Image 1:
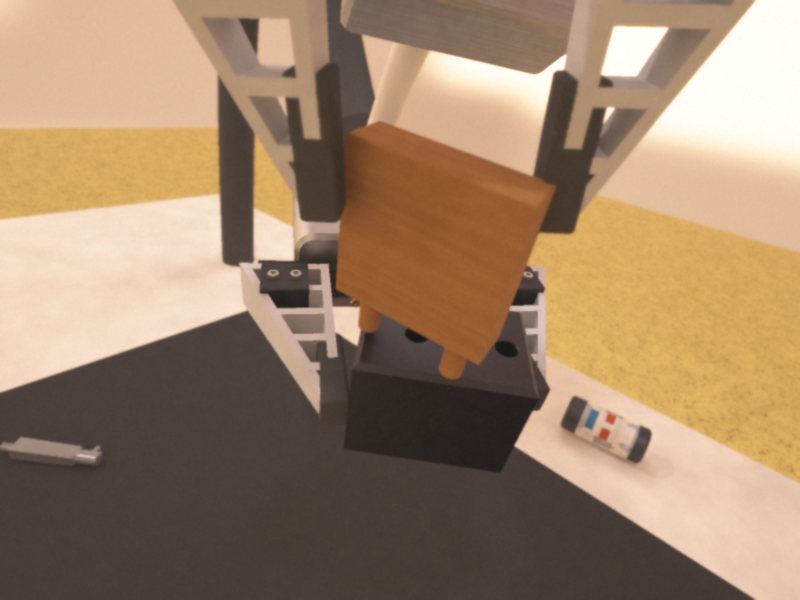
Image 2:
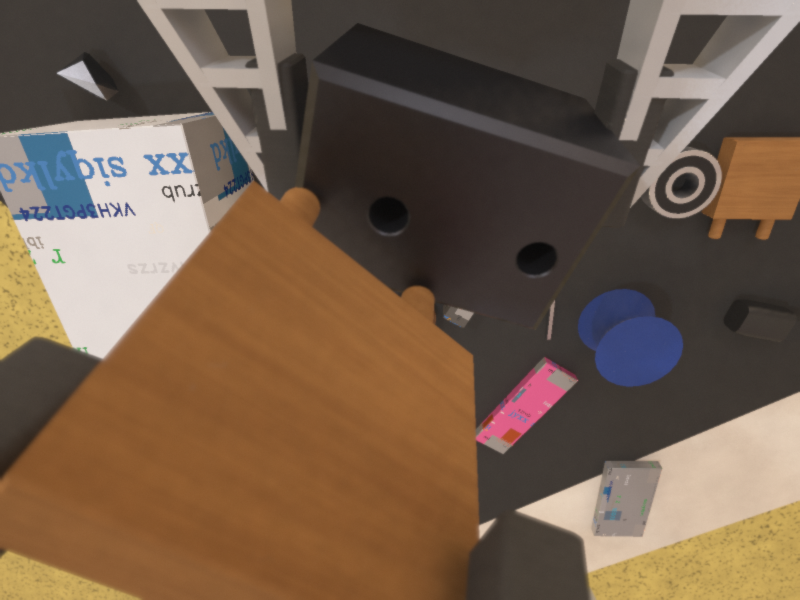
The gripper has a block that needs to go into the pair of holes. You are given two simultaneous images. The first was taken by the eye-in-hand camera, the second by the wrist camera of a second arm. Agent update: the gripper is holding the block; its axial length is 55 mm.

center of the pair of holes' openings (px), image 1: (462, 341)
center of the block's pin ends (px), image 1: (407, 348)
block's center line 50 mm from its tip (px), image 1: (443, 178)
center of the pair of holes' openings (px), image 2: (463, 238)
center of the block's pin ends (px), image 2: (363, 253)
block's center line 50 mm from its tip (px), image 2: (273, 556)
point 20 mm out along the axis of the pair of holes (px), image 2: (465, 314)
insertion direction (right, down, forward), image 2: [0.10, -0.62, 0.78]
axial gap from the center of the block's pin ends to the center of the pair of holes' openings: 1.2 mm
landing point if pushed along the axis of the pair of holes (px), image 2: (364, 249)
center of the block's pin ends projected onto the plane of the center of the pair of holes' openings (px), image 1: (407, 351)

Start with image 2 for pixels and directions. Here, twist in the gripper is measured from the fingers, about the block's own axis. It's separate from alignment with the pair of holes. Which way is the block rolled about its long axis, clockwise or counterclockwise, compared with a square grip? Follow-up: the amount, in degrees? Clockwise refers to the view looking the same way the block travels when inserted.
clockwise, 28°

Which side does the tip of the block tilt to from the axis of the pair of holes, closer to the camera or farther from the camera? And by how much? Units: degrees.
0°

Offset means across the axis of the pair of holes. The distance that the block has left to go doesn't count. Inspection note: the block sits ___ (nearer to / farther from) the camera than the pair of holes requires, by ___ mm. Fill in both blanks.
Farther from, 4.9 mm

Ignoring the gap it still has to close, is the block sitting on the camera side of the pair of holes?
No

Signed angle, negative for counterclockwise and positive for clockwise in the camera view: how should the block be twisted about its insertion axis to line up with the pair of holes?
-28°

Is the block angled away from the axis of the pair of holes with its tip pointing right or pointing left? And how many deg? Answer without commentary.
0°
